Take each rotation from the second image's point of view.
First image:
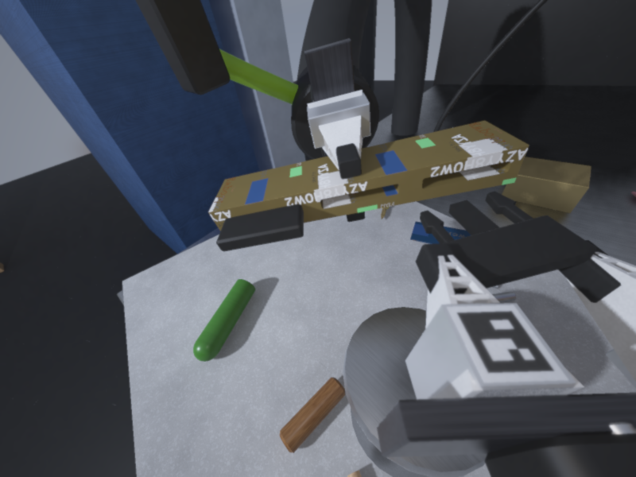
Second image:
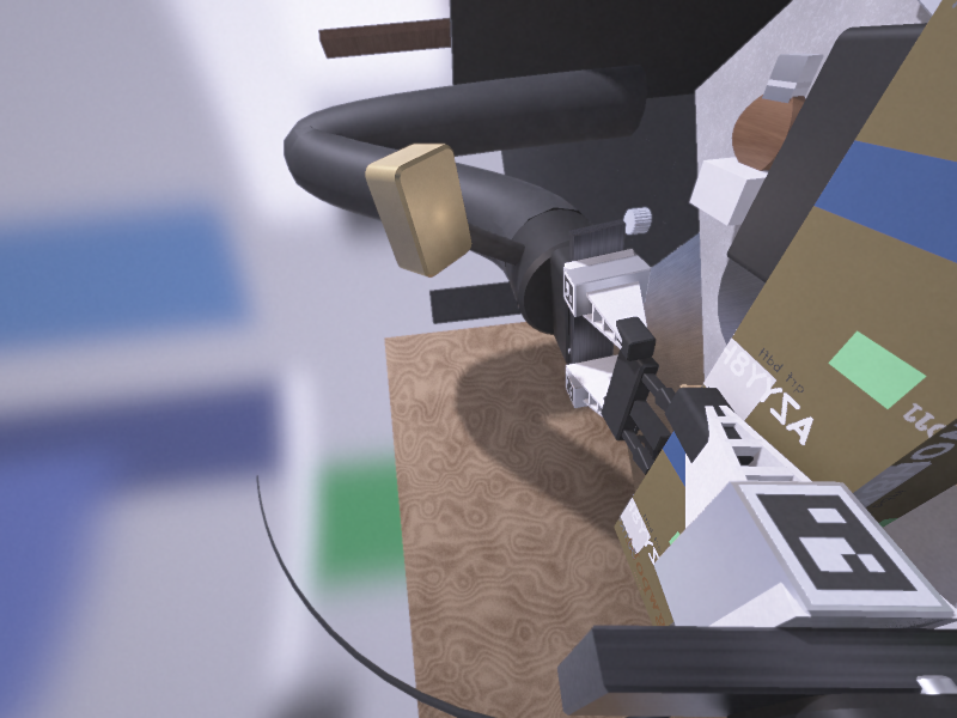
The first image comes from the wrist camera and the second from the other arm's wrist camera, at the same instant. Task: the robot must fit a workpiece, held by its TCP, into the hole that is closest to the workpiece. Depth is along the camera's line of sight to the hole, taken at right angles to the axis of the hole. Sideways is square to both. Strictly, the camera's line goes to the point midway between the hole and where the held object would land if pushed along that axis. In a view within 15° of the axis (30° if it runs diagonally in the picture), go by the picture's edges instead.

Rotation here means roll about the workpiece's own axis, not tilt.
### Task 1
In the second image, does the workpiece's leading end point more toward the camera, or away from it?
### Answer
toward
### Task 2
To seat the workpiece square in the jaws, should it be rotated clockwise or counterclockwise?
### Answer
counterclockwise
